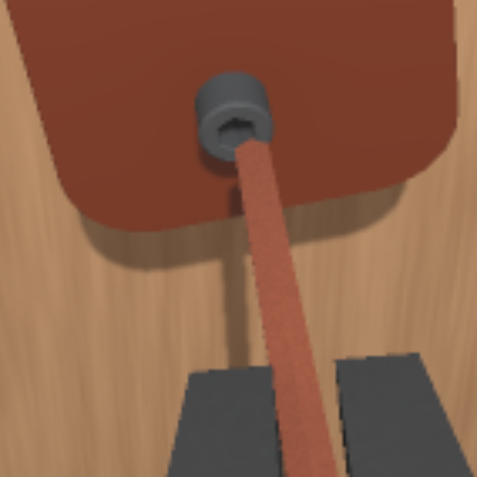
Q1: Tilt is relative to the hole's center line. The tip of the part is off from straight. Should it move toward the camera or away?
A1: toward

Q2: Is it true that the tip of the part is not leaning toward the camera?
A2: Yes

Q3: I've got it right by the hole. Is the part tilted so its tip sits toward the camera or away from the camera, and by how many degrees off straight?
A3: Tip away from the camera, 3°

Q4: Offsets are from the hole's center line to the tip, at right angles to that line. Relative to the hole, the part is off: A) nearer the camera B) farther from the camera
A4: A

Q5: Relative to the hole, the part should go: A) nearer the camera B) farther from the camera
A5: B

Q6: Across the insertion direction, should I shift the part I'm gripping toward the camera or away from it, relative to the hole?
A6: I should shift it away from the camera.

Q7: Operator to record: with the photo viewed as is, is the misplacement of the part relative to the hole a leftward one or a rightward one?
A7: Rightward
